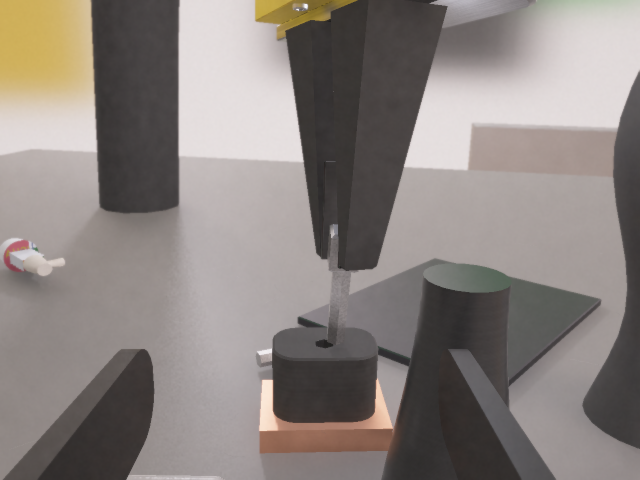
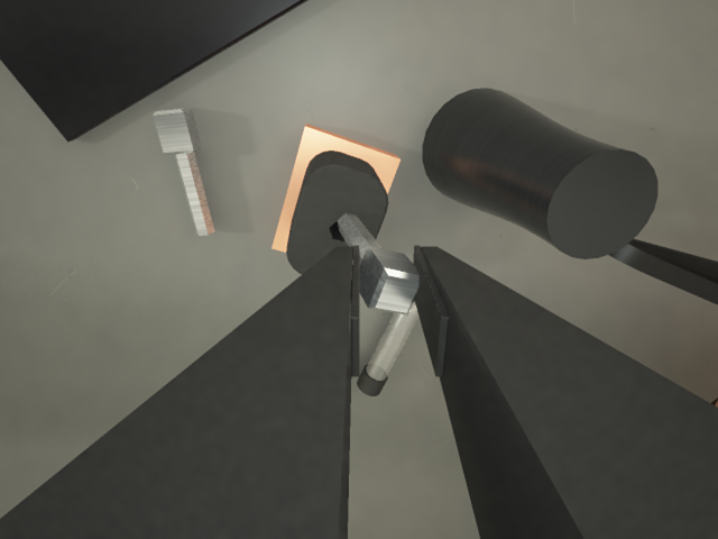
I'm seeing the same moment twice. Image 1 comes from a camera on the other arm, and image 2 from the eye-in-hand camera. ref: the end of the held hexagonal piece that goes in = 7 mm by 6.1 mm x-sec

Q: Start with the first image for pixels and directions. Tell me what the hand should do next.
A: Tilt the held hexagonal piece's rear end 3° left and 10° farther from the camera, pivoting on its tip. Shift the held hexagonal piece 0.38 cm left and 0.06 cm farther from the camera. Then slide it straight in.
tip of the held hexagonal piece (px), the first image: (335, 339)
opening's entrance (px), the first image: (324, 343)
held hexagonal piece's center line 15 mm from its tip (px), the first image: (338, 303)
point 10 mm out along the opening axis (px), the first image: (325, 317)
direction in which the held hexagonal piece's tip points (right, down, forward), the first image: [-0.07, 0.89, 0.44]
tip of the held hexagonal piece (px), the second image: (347, 223)
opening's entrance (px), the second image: (340, 231)
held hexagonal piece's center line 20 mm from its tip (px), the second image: (366, 249)
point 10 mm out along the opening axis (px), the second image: (342, 243)
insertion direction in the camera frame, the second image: [-0.09, -0.44, 0.90]
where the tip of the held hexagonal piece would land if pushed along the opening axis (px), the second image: (347, 221)
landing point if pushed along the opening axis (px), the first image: (335, 344)
